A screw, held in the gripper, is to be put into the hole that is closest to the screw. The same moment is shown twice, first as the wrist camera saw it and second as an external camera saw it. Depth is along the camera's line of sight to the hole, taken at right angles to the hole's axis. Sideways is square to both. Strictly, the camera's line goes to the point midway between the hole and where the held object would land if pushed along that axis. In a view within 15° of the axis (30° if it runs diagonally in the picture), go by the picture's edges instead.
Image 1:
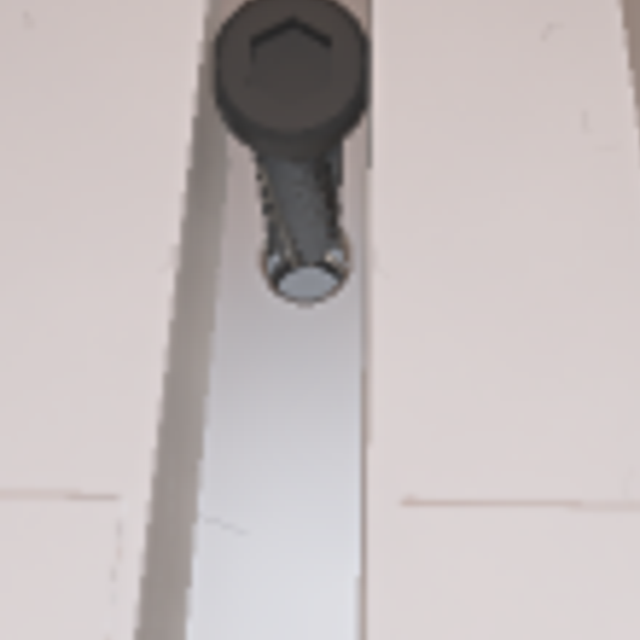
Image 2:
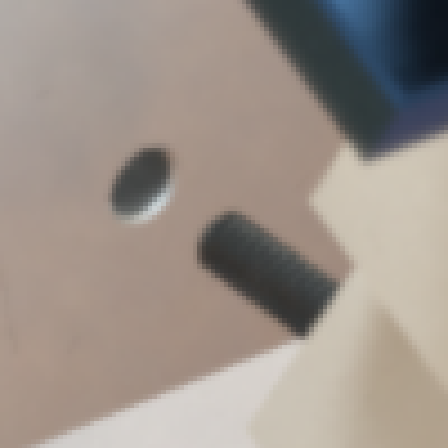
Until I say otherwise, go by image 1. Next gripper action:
It's lined up and straight, so guide it straight in.
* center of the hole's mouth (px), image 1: (306,256)
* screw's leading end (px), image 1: (303,229)
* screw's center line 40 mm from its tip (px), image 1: (292,74)
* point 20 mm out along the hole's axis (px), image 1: (302,199)
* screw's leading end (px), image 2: (220,238)
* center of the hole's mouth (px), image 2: (144,184)
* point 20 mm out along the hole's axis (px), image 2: (292,291)
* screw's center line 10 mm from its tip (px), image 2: (295,293)
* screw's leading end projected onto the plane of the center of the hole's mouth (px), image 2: (144,184)
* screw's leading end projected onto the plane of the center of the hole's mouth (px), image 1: (305,257)
